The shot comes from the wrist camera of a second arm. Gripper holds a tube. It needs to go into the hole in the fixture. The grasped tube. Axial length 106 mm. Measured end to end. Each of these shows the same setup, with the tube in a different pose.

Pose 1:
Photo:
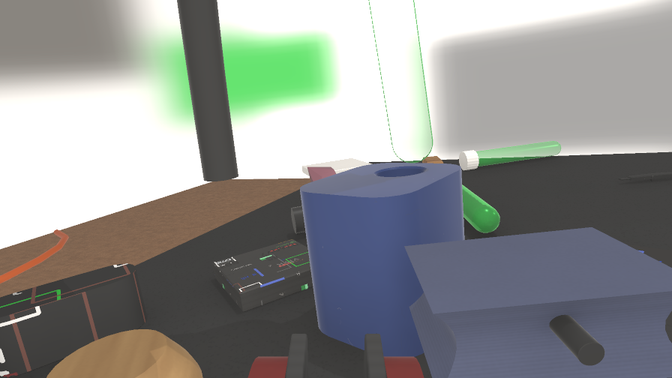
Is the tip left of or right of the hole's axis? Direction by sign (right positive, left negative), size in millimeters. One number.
5.9
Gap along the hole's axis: 2.9 mm

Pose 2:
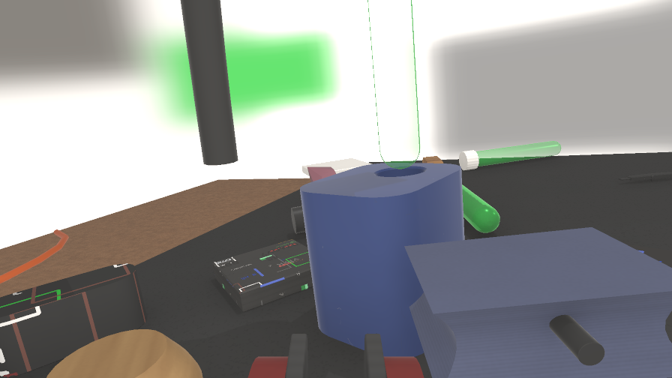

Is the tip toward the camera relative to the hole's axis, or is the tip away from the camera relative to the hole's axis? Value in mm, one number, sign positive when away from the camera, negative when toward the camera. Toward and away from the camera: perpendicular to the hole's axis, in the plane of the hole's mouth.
-0.4

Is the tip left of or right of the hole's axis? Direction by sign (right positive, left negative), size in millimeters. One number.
0.4
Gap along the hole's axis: 1.2 mm

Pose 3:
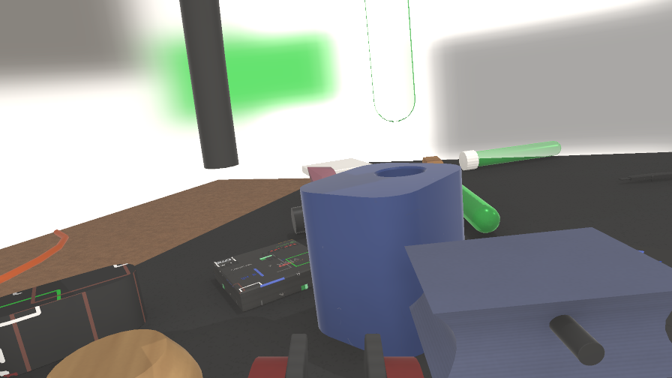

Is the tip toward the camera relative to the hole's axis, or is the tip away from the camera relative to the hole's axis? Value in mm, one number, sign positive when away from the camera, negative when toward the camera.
0.0

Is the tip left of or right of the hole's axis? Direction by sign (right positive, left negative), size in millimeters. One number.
0.0
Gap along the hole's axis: 19.0 mm

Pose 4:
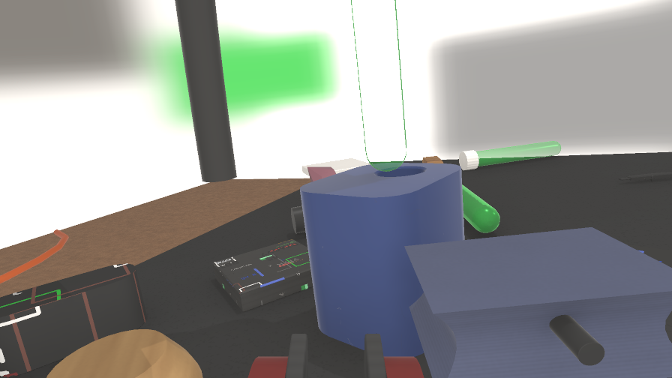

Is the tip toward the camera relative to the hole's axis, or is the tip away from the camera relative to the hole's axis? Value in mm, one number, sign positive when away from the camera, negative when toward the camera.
-3.7

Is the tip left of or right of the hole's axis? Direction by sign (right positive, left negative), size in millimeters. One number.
-4.6
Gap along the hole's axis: 1.3 mm

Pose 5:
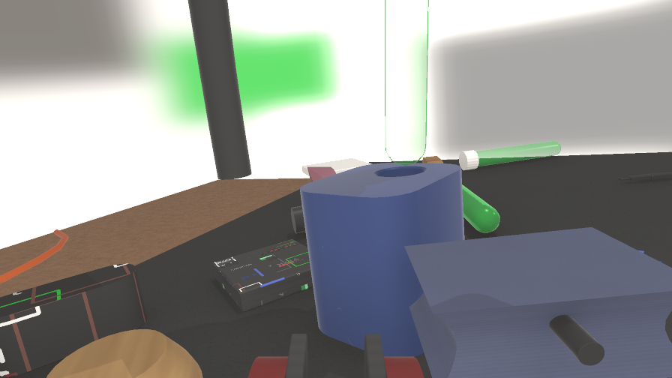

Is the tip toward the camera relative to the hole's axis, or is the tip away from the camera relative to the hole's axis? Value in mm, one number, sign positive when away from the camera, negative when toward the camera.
-1.1

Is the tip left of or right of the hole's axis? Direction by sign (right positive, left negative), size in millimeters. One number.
2.1
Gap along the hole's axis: 2.4 mm

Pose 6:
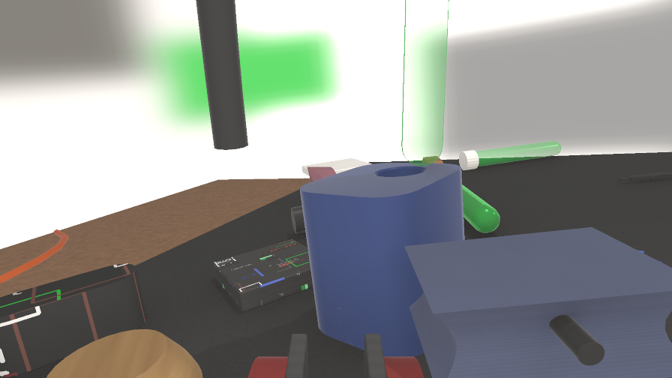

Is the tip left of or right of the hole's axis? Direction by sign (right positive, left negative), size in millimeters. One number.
8.1
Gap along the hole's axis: 1.4 mm
